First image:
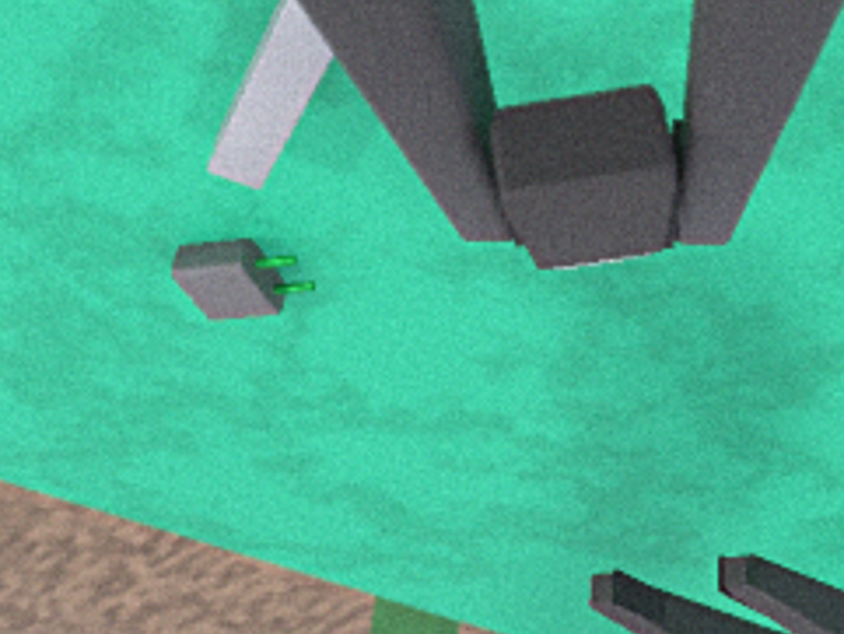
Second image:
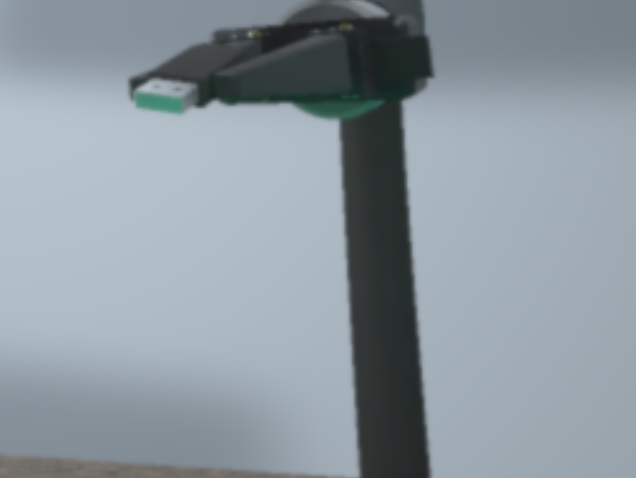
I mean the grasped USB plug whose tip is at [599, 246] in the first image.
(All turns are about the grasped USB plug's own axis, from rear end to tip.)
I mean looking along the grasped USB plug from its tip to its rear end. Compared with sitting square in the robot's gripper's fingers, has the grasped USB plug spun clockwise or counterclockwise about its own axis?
Clockwise

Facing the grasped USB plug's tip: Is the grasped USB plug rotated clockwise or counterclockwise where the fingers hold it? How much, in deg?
Clockwise, 10°

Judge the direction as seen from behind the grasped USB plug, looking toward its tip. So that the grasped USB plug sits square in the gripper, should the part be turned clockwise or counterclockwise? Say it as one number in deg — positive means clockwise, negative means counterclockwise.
10

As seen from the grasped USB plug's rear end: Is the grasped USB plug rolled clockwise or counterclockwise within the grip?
Counterclockwise
